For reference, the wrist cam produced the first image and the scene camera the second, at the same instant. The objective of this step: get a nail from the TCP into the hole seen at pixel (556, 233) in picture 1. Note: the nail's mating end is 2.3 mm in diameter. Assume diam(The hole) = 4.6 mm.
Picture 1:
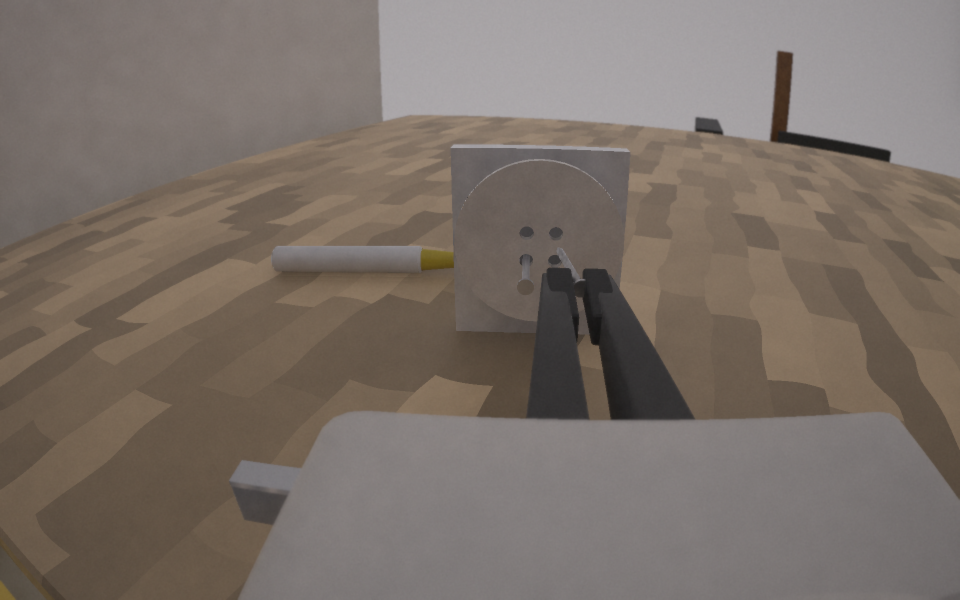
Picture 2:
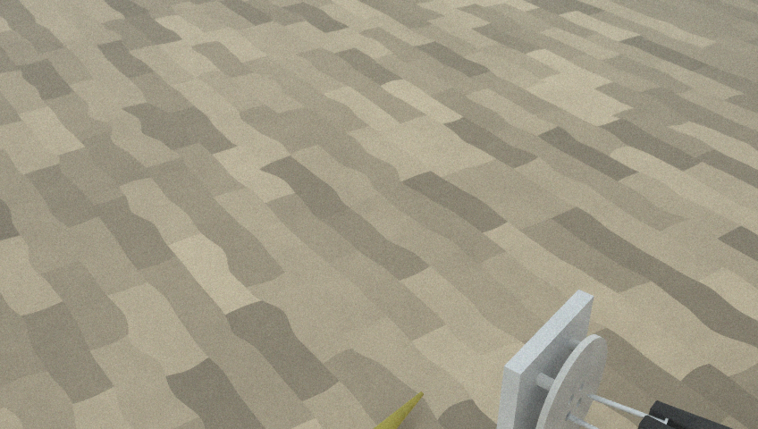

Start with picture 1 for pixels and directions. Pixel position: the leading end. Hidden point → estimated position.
[557, 247]
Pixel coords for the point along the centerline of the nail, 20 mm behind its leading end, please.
[571, 271]
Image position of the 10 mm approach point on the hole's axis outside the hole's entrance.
[557, 244]
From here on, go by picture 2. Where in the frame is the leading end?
[586, 394]
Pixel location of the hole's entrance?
[582, 385]
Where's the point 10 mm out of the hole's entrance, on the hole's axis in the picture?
[604, 397]
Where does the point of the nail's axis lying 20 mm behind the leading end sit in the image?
[634, 412]
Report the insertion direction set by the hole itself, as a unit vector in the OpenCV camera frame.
[-0.79, -0.35, 0.51]
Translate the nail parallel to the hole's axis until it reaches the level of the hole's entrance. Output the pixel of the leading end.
[581, 392]
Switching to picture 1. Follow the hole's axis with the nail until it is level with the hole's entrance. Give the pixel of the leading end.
[557, 245]
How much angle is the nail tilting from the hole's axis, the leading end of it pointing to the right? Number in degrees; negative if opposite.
-9
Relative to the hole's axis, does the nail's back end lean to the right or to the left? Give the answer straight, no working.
right
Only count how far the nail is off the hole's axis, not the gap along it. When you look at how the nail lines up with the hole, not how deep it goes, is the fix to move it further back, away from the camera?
No
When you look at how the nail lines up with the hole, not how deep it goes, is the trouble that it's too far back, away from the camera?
Yes
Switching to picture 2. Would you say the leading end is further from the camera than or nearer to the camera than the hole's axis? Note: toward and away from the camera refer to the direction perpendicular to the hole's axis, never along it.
further
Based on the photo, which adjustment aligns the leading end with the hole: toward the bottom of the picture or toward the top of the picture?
up
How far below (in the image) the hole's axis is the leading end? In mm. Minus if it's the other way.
2
